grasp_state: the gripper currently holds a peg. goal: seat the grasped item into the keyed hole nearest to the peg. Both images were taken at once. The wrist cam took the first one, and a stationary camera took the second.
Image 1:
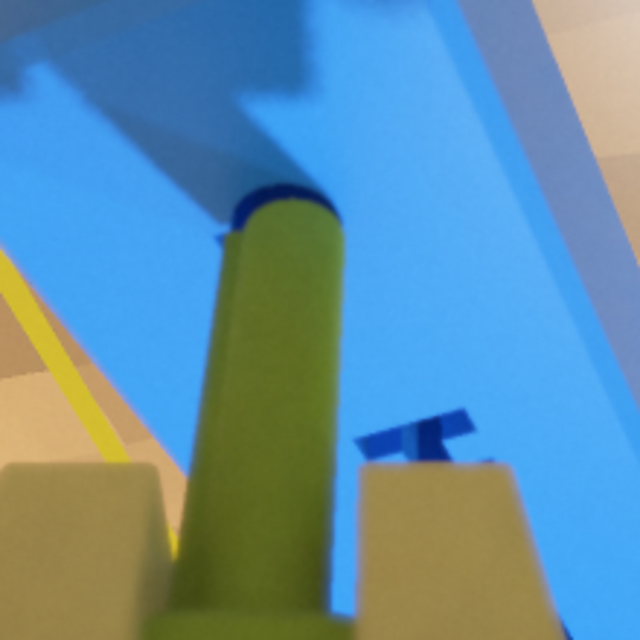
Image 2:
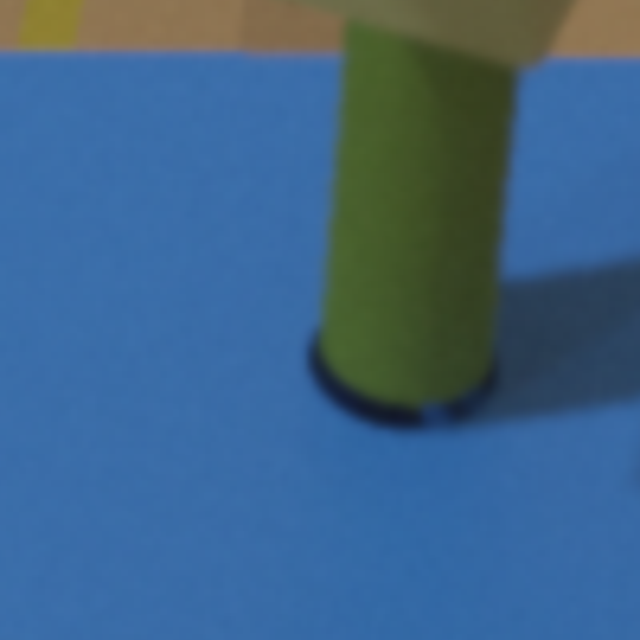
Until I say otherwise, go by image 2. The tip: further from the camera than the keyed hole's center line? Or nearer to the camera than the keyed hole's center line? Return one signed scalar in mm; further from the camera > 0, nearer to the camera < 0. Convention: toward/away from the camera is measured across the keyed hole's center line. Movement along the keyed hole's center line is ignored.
-1
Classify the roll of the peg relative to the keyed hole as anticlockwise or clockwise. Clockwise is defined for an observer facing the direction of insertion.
Clockwise
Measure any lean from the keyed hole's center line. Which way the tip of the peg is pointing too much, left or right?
It points too much to the left.
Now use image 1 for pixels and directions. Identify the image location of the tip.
x=294, y=241
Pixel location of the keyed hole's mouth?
x=286, y=227
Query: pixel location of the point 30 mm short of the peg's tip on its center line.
x=262, y=610
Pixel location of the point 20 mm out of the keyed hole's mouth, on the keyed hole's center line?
x=268, y=451
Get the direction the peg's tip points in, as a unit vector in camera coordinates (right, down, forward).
[0.01, -0.64, 0.77]
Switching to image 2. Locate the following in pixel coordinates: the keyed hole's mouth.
x=403, y=361
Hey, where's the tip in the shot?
x=405, y=341
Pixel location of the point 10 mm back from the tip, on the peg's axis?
x=423, y=149
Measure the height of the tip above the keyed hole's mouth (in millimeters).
2 mm
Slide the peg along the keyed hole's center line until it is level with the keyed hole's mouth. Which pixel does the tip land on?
x=404, y=374
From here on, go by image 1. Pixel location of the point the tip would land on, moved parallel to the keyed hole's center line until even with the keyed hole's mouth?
x=295, y=224
